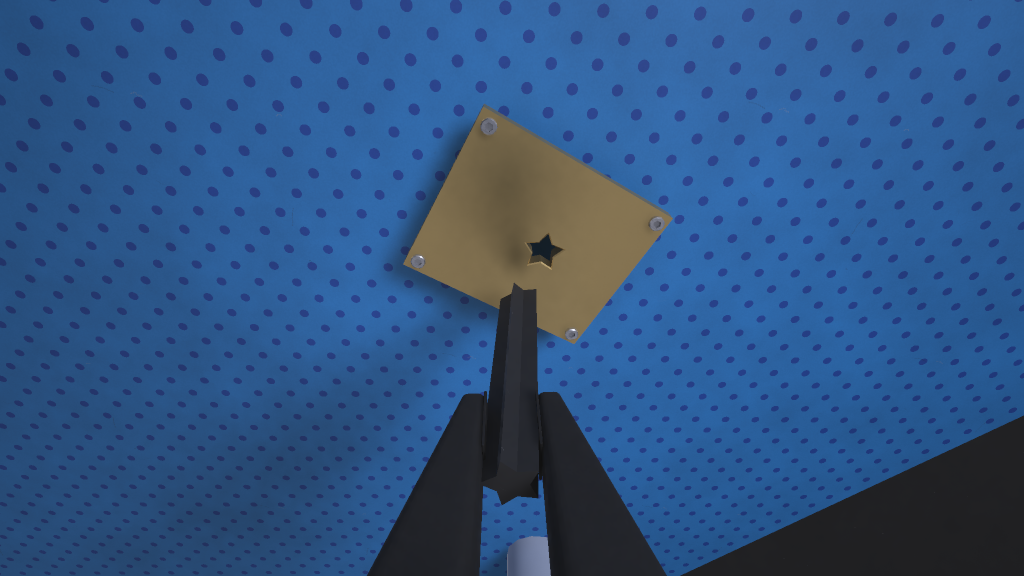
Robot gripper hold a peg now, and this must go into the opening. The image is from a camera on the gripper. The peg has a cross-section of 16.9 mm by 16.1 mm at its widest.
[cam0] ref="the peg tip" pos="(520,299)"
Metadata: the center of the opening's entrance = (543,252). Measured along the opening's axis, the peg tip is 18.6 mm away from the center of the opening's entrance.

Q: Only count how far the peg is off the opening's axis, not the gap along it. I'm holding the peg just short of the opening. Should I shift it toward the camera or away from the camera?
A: I should shift it toward the camera.
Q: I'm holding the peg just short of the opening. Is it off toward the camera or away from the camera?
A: It's off away from the camera.
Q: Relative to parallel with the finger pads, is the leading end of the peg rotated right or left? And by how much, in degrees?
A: right, 3°
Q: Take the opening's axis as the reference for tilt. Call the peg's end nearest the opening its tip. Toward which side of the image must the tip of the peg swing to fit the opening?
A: Left
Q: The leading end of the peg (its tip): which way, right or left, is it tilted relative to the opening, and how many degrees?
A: Right, 3°
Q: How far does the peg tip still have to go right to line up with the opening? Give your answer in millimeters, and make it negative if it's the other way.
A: 13
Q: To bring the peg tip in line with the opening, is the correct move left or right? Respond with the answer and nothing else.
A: right
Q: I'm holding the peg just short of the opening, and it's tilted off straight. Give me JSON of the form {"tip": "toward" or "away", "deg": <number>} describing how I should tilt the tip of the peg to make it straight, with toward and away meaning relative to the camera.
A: {"tip": "toward", "deg": 3}
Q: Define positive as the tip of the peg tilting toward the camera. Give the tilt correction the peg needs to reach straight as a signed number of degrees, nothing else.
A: 3
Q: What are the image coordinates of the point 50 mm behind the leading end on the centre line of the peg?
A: (516,368)
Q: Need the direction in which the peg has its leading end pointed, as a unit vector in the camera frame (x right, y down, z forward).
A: [0.04, -0.47, 0.88]
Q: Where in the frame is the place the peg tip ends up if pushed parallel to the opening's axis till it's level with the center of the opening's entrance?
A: (519,279)
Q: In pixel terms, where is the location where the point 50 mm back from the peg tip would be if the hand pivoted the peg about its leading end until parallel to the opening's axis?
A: (524,372)
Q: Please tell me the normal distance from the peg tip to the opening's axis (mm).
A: 18 mm
